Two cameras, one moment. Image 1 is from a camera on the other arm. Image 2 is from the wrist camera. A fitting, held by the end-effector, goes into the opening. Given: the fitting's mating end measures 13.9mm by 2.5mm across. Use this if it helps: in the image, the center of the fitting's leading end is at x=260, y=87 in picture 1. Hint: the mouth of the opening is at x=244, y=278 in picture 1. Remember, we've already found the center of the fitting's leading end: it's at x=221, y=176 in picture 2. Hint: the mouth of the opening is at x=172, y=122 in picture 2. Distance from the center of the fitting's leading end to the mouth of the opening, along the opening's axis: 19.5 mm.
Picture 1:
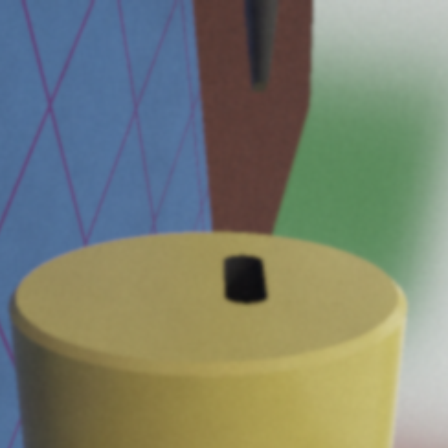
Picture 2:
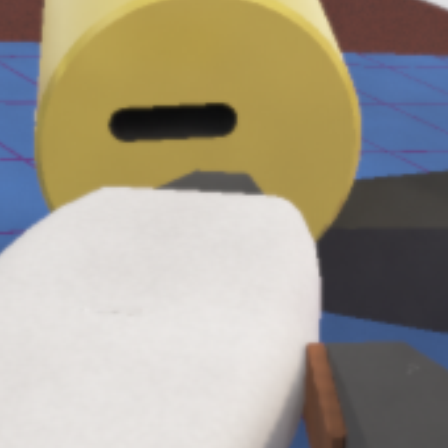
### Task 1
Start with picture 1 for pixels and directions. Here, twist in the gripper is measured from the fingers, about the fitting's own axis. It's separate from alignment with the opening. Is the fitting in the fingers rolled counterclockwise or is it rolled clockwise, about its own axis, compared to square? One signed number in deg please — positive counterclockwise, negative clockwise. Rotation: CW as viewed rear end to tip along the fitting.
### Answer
3

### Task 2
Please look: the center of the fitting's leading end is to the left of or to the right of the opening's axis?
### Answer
right

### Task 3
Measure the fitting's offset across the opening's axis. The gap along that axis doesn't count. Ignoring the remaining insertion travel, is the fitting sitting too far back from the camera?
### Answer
No.

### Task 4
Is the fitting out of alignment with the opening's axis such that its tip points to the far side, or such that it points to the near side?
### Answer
near side

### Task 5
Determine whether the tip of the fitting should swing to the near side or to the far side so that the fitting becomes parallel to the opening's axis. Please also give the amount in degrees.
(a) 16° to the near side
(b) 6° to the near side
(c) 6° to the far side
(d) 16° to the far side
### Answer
d

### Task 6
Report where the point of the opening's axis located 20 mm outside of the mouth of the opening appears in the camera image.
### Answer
x=248, y=72

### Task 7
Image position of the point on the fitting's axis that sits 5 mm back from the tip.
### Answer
x=260, y=27

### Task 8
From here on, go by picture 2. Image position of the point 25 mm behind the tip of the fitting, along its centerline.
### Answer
x=168, y=277

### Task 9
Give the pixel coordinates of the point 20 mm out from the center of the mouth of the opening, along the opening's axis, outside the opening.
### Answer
x=181, y=188

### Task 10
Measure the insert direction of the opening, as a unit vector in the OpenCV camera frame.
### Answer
[0.01, -0.55, 0.83]

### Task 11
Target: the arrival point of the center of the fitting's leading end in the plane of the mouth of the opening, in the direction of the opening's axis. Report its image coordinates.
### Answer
x=209, y=113

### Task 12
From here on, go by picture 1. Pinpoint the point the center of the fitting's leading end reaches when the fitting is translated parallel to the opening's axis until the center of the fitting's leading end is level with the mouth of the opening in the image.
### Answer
x=255, y=292
